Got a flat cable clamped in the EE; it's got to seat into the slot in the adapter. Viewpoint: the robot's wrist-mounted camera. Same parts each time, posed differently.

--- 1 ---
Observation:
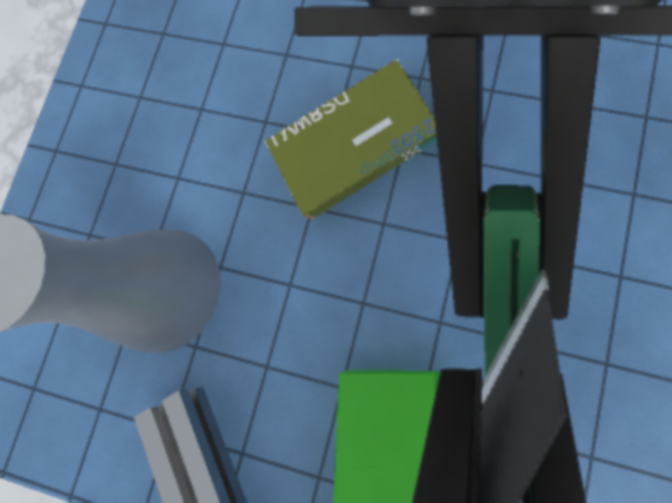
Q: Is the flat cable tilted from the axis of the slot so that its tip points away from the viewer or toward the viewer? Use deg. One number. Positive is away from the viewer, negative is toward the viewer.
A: 6.1

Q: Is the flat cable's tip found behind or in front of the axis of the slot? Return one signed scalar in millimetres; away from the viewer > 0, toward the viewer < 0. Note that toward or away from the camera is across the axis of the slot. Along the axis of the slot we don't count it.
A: 4.3

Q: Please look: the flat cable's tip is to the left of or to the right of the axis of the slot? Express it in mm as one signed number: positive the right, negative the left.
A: -0.2

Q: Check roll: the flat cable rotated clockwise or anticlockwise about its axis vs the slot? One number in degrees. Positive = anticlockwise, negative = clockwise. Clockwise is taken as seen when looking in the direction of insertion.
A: -26.5

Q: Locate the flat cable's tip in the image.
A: (514, 326)

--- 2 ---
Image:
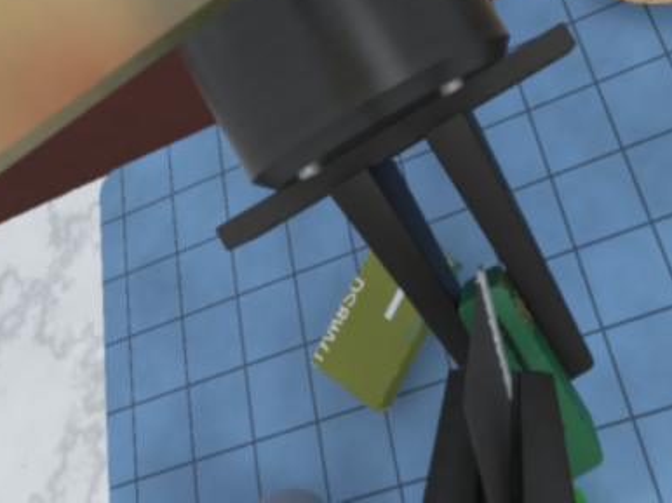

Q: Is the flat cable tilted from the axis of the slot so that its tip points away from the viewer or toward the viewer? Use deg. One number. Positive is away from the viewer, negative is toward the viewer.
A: -3.3

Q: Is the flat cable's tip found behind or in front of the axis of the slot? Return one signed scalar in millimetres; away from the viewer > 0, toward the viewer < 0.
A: -11.5

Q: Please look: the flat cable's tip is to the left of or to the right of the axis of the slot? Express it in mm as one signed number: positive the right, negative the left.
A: -5.8

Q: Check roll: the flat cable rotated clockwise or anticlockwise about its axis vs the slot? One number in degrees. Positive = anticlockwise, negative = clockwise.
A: -17.1

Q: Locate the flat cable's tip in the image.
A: (495, 325)

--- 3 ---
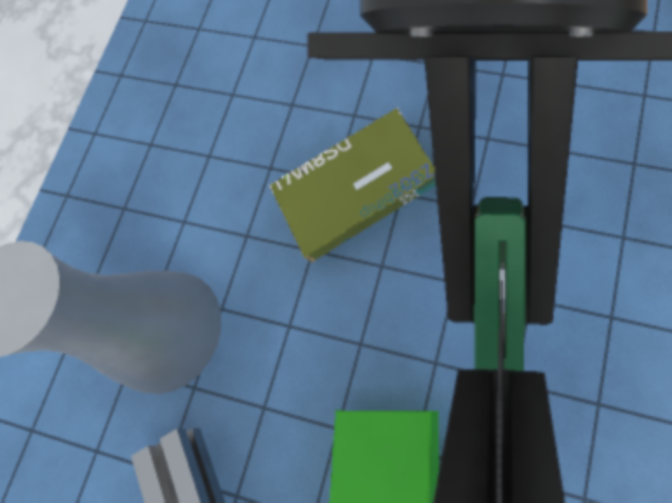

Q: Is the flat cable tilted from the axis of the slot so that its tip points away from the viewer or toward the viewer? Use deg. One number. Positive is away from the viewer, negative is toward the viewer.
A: 0.0

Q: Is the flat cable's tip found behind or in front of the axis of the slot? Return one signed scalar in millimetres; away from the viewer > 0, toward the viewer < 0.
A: 0.0

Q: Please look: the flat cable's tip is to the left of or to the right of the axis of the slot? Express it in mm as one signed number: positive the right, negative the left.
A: 0.0

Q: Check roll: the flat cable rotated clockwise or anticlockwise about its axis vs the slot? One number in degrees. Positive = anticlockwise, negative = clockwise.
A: 0.0

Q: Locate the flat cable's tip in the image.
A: (502, 325)

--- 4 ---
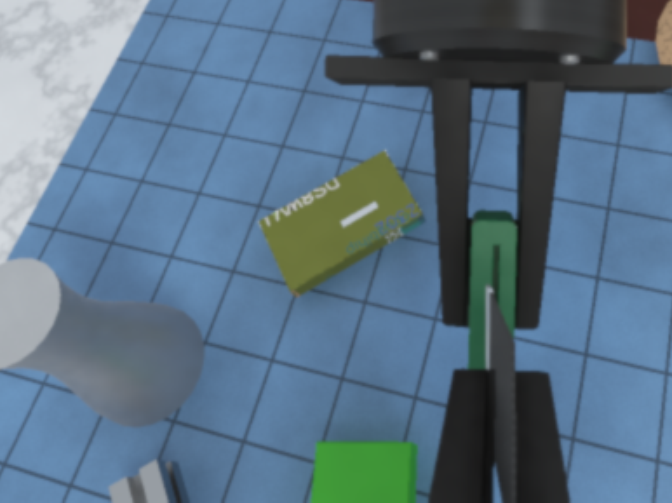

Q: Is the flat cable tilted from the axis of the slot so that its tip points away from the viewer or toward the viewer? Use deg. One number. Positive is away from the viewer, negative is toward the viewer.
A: 6.4

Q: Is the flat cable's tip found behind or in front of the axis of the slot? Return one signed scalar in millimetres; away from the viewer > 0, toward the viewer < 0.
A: 1.8

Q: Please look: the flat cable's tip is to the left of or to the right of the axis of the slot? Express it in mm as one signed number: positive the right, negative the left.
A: -2.2

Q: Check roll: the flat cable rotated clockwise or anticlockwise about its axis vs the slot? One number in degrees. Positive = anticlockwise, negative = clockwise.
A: 1.5

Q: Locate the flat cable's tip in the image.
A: (488, 351)

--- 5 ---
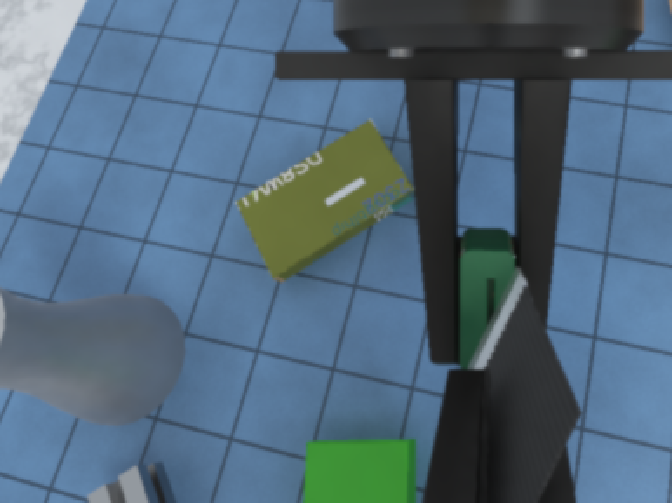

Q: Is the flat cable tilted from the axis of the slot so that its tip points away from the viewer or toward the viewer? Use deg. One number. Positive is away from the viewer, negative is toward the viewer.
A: -0.4

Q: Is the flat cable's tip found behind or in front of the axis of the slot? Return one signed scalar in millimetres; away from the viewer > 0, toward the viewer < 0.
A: -4.0

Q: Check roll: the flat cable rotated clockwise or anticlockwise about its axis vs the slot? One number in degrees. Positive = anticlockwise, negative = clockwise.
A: -25.2

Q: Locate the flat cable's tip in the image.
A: (490, 325)

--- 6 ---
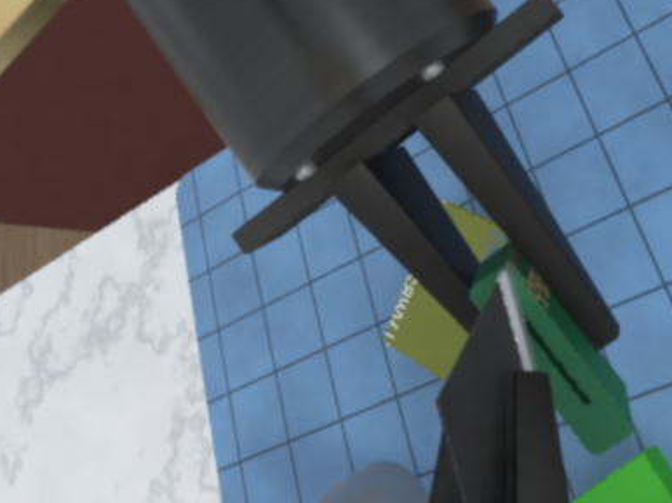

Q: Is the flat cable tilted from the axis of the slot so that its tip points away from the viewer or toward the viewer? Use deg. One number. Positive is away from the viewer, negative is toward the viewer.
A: -0.6

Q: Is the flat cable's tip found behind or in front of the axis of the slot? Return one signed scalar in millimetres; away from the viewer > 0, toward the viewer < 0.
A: -5.1

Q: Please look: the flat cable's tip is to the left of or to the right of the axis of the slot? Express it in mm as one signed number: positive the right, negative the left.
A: -5.0

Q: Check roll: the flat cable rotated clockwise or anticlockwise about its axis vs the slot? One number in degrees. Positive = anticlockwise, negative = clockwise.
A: -22.4

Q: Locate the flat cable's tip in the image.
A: (524, 326)
